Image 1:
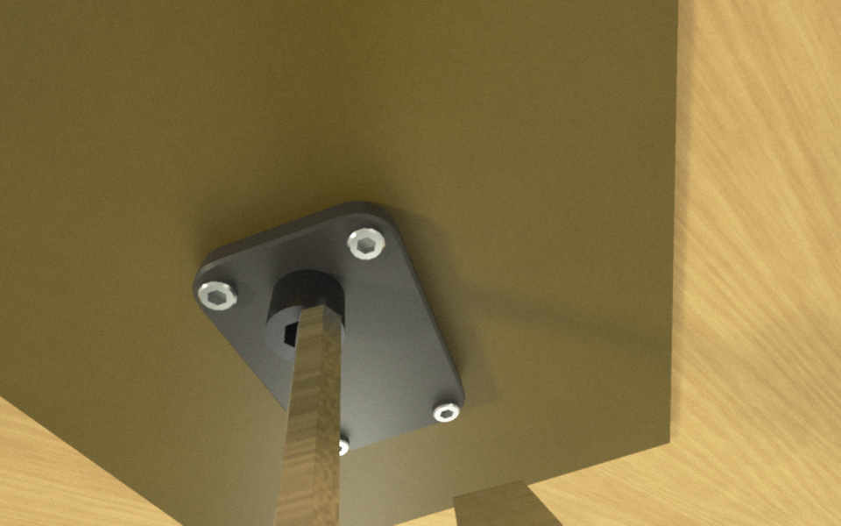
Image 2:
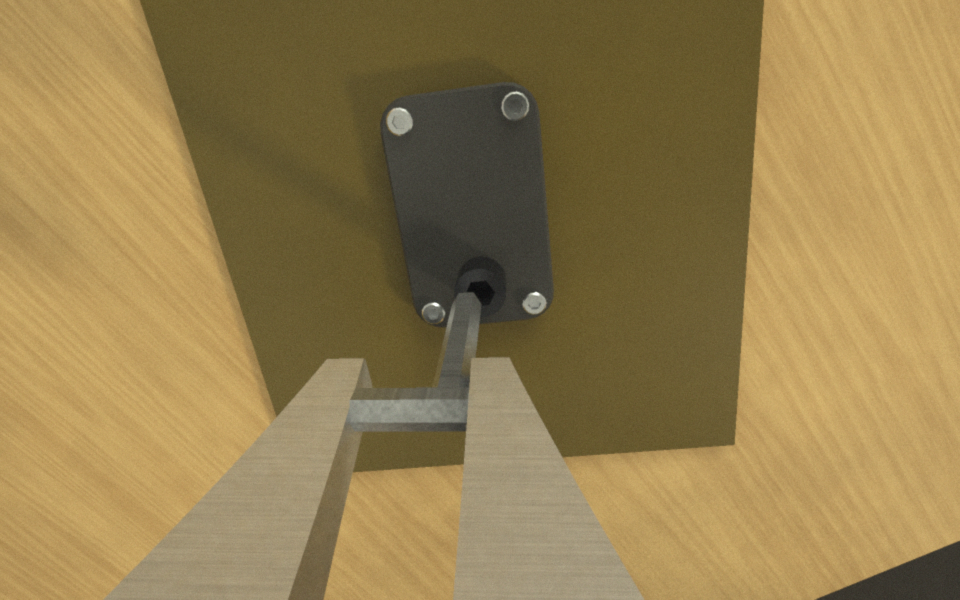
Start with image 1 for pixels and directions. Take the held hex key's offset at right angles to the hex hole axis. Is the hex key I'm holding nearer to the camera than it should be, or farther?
It's nearer than it should be.

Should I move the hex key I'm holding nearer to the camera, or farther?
I should move it farther.

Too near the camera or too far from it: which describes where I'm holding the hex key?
Too near the camera.

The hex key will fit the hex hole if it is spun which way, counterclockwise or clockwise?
counterclockwise

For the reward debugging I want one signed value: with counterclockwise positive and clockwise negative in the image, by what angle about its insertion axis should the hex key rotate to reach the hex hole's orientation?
5°

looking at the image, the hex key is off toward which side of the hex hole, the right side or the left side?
the right side

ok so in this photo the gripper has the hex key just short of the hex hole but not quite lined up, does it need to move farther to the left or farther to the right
farther to the left
